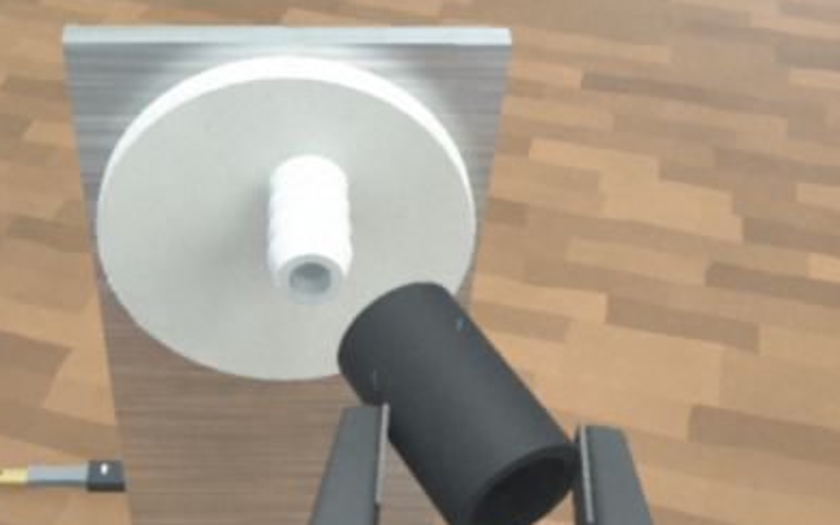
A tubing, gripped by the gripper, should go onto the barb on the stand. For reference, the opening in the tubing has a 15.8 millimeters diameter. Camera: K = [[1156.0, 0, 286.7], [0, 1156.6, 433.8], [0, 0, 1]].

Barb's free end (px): [310, 279]
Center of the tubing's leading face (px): [395, 333]
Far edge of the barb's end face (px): [312, 305]
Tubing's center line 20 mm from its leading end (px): [464, 424]
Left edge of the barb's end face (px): [276, 282]
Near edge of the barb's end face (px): [307, 252]
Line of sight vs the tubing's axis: 55 deg
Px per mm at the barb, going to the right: 5.6
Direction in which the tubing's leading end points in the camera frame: [-0.44, -0.70, 0.56]
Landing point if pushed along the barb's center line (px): [383, 219]
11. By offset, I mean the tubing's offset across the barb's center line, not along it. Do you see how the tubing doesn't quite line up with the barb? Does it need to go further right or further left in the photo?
It needs to go further left.
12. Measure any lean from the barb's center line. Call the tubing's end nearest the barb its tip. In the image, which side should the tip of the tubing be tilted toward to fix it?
Right
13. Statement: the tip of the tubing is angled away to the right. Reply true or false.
false
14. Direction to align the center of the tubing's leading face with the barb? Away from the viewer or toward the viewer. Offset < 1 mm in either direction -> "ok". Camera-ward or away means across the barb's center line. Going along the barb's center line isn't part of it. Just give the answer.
Away
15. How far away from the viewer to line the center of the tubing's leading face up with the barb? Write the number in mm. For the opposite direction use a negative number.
+12
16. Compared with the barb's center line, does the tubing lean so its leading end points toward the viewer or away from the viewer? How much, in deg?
7 deg toward
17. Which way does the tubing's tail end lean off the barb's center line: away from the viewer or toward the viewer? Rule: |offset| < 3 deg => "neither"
Away
